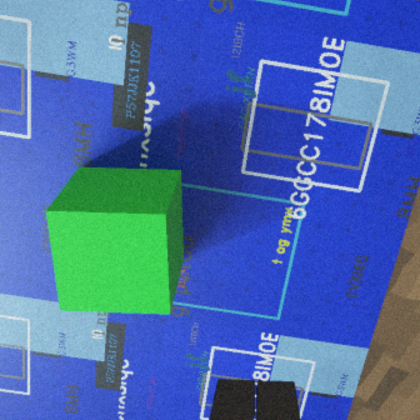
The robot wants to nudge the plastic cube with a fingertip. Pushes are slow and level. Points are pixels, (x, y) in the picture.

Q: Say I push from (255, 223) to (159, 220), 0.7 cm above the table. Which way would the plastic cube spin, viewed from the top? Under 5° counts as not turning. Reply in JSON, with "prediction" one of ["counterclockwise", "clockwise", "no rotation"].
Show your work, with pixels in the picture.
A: In the picture, it goes mostly left.
The center of mass is at (122, 237). Projected to the push's height, it's at (130, 220).
The push's line passes through the center of mass.
Pushing left, through the center of mass, slides it with almost no turn.
Answer: {"prediction": "no rotation"}
